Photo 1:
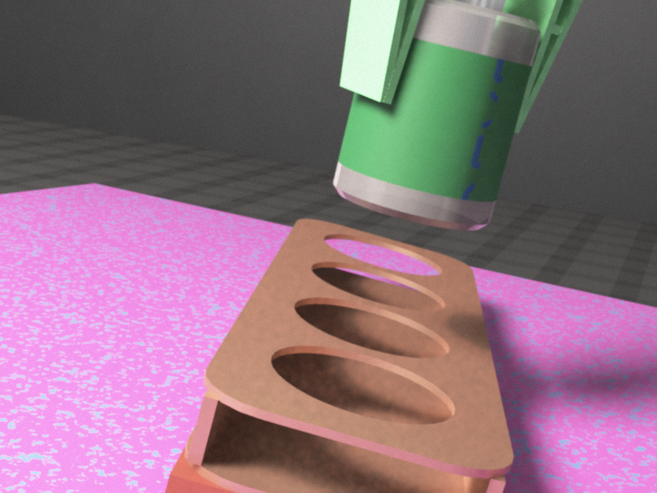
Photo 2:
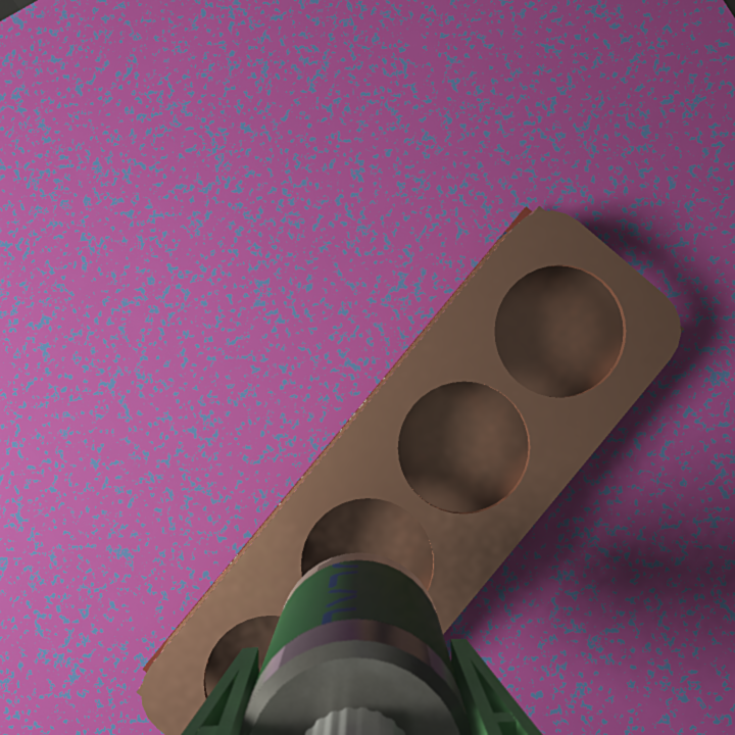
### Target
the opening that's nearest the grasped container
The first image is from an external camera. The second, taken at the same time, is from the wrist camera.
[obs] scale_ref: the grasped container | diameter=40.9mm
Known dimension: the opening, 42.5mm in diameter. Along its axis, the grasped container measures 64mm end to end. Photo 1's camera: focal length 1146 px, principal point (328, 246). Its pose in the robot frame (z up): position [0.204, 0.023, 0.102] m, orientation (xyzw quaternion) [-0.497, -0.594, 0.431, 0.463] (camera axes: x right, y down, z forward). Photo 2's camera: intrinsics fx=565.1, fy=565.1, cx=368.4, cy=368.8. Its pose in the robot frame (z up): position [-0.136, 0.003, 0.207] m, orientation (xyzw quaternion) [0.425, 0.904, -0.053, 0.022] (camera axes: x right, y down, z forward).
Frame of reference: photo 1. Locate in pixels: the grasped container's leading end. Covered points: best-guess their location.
(409, 209)

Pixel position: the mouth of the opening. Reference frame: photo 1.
(371, 326)

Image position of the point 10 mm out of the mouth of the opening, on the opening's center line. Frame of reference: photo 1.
(382, 291)

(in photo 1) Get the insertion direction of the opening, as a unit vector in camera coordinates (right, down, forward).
[-0.26, 0.94, 0.20]

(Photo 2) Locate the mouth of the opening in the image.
(367, 564)

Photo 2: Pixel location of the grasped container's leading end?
(359, 629)

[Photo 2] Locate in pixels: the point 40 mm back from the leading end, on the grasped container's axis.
(356, 724)

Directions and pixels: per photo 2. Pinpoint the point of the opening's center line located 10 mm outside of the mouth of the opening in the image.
(368, 576)

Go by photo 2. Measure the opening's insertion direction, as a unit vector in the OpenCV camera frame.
[-0.03, -0.01, 1.00]

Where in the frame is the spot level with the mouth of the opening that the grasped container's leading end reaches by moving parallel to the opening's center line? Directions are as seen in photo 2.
(358, 579)

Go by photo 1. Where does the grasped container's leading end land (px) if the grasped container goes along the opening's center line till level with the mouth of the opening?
(373, 332)

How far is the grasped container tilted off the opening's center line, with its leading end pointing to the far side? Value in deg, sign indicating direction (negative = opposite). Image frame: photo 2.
2

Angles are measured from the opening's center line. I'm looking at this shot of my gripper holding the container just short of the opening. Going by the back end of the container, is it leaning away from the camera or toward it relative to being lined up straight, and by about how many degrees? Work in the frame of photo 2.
Toward the camera, 2°

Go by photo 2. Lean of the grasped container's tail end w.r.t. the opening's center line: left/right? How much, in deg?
left, 1°

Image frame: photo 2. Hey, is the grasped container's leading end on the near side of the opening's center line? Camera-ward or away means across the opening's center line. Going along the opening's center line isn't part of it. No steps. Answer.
no

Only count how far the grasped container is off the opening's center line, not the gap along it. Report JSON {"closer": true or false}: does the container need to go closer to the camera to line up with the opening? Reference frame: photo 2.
{"closer": true}

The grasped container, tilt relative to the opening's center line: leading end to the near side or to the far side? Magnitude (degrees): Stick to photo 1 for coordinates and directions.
0°
